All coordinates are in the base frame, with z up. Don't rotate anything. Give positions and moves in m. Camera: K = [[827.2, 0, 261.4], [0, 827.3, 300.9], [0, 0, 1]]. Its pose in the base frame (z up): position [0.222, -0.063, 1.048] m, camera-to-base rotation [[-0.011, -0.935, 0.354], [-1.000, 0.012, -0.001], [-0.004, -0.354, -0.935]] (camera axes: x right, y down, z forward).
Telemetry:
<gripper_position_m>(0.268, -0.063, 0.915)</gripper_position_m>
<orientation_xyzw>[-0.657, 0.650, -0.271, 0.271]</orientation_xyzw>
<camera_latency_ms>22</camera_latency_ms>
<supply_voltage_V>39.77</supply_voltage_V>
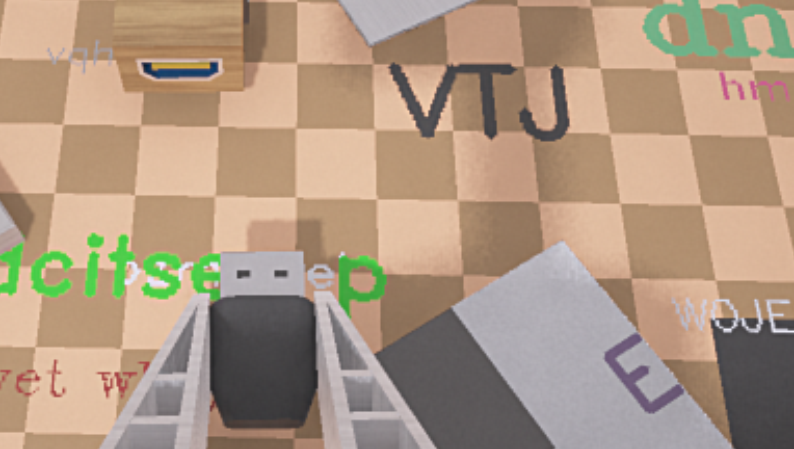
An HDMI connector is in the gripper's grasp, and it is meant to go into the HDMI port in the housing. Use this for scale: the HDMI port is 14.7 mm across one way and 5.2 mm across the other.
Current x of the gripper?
0.268
